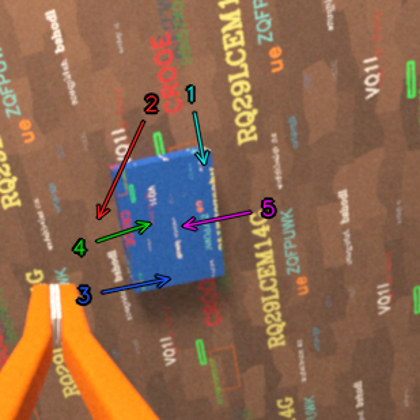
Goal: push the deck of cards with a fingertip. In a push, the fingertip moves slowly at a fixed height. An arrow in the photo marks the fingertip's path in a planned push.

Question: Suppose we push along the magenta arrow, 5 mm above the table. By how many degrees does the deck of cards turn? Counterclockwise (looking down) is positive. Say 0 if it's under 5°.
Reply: -13
